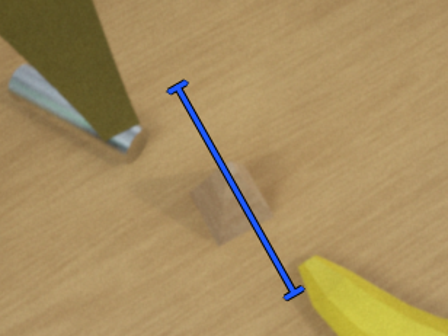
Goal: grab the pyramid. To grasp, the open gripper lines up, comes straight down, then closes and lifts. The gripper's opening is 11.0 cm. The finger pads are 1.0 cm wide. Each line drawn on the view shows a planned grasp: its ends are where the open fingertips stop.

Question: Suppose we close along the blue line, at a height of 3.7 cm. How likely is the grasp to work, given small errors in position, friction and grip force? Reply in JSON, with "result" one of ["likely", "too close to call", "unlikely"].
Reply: {"result": "likely"}
